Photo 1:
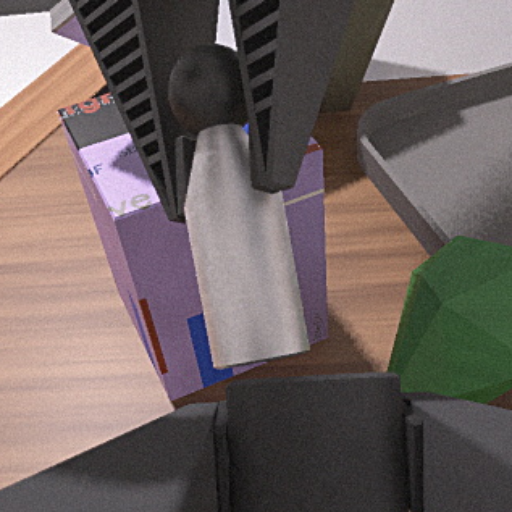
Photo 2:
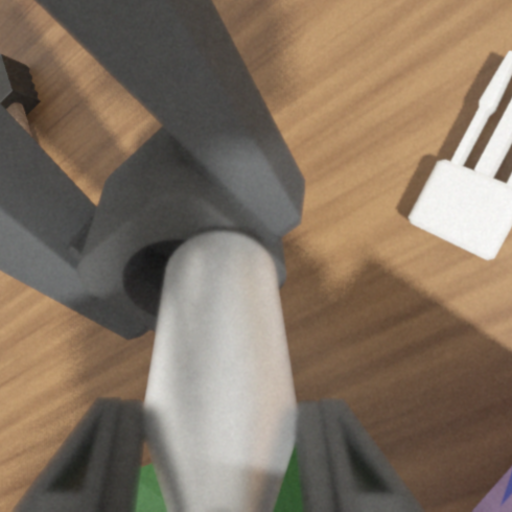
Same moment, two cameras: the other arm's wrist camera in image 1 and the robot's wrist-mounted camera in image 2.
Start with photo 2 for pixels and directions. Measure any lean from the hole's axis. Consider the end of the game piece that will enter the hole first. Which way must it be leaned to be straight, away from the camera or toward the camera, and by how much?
Toward the camera, 10°

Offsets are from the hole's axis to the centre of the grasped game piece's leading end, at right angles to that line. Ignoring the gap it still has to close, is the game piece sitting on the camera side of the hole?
Yes

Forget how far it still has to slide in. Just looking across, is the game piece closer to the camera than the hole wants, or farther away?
closer

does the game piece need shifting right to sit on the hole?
no

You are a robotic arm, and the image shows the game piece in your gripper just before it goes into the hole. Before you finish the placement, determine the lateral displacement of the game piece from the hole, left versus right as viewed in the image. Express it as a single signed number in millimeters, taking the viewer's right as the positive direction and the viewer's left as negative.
+6.8 mm
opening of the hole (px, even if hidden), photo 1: (312, 380)
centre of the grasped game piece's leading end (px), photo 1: (262, 360)
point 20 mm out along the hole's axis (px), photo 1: (306, 271)
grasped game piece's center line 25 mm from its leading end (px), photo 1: (237, 225)
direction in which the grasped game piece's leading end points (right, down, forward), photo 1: [0.18, 0.98, 0.06]
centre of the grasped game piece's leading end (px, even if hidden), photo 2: (220, 277)
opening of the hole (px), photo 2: (180, 282)
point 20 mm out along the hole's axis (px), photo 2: (170, 382)
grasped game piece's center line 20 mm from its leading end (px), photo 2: (220, 367)
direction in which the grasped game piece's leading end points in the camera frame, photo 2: [-0.01, -0.45, 0.89]
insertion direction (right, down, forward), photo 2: [0.00, -0.60, 0.80]
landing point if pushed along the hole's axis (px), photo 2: (221, 260)
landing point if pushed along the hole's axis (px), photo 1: (263, 383)

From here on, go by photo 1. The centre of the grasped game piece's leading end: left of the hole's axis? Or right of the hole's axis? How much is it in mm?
9.0 mm left

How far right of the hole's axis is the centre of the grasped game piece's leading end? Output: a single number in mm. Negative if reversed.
-9.0
